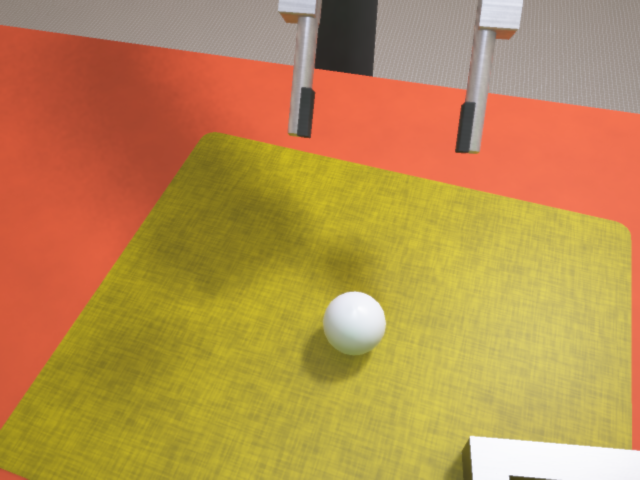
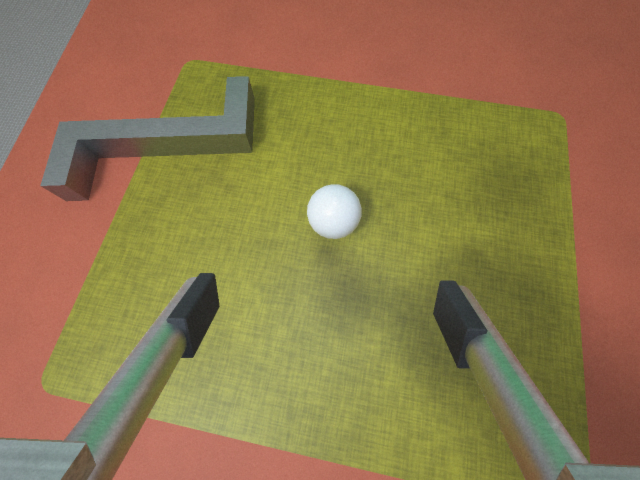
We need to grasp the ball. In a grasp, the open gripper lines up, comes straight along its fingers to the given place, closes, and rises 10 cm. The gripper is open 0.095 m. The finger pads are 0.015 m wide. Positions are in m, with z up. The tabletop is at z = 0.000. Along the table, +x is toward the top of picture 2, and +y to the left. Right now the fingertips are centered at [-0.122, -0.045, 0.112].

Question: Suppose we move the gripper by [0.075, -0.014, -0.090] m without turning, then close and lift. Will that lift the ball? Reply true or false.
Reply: true

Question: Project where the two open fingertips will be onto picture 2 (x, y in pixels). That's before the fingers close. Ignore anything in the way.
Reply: [282, 216] and [403, 219]

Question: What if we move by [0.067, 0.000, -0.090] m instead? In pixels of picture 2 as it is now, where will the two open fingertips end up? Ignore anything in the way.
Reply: [263, 226] and [386, 229]

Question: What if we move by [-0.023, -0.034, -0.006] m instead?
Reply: [295, 345] and [518, 353]

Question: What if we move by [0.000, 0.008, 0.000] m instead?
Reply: [199, 290] and [416, 297]

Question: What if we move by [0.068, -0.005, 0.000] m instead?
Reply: [241, 157] and [428, 161]

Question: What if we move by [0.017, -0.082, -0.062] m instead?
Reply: [379, 282] and [530, 287]

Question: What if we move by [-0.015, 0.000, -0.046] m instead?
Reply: [240, 333] and [411, 339]

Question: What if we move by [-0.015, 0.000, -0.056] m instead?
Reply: [244, 334] and [407, 339]

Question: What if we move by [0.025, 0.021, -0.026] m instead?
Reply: [199, 254] and [374, 259]
